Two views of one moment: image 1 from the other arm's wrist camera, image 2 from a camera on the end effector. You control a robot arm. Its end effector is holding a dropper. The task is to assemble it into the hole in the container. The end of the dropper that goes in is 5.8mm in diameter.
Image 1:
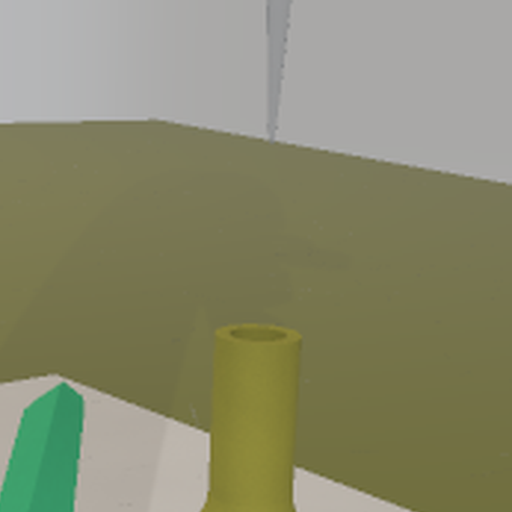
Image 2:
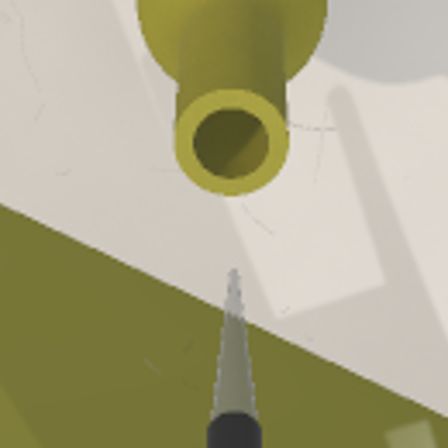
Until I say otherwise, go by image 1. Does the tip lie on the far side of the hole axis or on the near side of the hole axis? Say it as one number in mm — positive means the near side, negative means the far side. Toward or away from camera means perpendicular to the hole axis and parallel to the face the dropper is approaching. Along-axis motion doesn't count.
-1.1
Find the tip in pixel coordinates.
(271, 144)
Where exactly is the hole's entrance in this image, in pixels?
(258, 334)
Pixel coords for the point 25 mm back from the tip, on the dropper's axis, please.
(277, 21)
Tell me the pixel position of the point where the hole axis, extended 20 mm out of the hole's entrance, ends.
(262, 243)
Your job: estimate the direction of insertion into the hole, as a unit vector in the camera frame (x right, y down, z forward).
[-0.04, 0.96, 0.27]
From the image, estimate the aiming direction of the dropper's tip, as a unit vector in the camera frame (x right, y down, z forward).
[-0.05, 0.96, 0.28]
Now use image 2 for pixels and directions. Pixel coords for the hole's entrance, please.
(231, 143)
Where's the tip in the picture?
(233, 272)
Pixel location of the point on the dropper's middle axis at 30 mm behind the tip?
(234, 402)
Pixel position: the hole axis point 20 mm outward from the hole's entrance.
(230, 205)
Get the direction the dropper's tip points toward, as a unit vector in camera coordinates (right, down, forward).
[-0.01, -0.69, 0.73]
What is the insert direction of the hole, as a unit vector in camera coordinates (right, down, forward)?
[0.00, -0.69, 0.73]
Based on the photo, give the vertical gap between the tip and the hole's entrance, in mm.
40.9 mm
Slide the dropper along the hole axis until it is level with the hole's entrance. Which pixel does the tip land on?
(234, 136)
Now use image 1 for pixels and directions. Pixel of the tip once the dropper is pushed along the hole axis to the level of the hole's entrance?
(262, 333)
